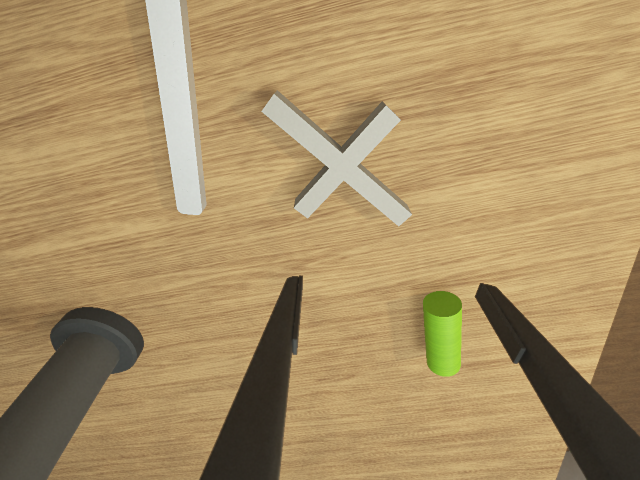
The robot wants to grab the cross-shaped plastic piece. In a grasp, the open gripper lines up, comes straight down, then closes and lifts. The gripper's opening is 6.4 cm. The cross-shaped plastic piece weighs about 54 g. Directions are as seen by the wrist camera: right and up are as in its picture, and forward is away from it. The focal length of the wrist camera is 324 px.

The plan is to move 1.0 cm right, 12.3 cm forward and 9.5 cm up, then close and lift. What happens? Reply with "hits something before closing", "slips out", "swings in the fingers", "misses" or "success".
hits something before closing
